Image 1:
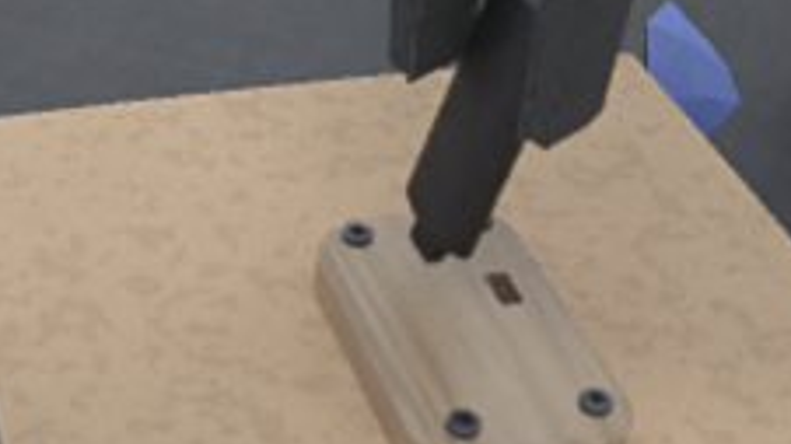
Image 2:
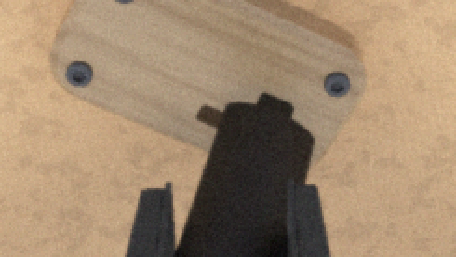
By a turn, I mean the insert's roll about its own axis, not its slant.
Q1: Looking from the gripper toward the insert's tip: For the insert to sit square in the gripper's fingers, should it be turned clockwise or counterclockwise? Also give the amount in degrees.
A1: 21° counterclockwise
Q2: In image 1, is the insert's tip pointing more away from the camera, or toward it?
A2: Away
